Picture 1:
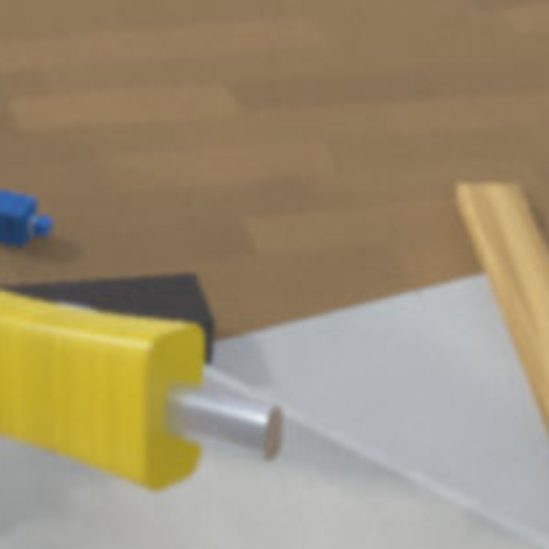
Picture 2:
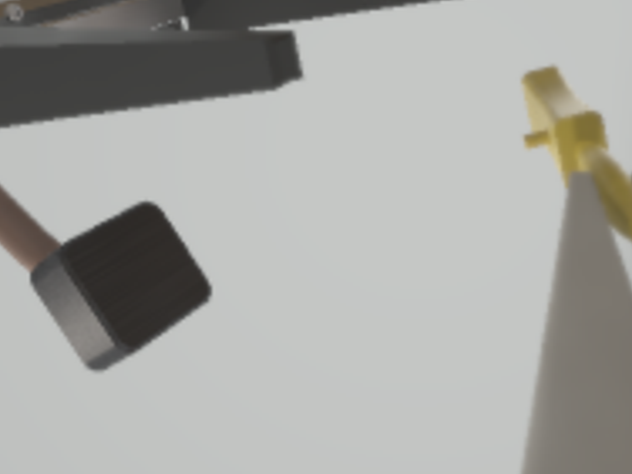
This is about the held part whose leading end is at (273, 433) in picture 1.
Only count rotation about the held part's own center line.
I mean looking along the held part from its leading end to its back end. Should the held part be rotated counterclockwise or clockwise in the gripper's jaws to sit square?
counterclockwise
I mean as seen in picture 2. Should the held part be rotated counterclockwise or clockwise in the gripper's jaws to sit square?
clockwise
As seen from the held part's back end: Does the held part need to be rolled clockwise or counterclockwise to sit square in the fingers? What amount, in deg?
clockwise, 14°
